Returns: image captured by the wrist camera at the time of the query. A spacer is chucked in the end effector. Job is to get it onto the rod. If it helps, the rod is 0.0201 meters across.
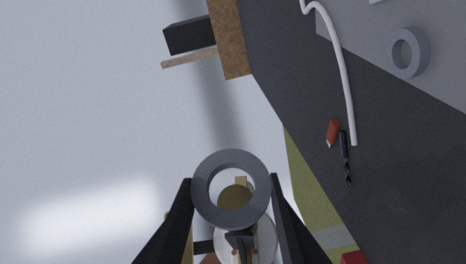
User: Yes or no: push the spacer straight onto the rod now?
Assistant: Yes. It's lined up and straight, so slide it straight on.
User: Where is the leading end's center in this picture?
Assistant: (232, 189)
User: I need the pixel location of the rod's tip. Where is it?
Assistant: (235, 202)
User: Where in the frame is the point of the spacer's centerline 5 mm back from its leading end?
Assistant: (231, 186)
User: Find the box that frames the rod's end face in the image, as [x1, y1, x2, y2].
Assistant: [217, 184, 254, 222]
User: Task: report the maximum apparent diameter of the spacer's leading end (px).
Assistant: 77 px
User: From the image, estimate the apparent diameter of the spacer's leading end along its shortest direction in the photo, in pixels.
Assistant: 75 px
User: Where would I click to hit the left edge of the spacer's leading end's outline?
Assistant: (194, 190)
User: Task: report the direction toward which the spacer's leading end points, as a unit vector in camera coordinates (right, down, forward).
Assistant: [0.08, 0.48, 0.88]
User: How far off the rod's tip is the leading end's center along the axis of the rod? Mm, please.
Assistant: Unclear when looking along the axis: roughly 19 to 34 mm. A look from the side would help.
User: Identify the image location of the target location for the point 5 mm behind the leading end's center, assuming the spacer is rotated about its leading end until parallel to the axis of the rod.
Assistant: (231, 186)
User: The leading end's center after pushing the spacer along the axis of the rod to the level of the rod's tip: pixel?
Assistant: (235, 202)
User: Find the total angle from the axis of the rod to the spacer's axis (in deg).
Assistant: 0°
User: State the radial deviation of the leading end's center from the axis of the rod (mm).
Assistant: 0.0 mm
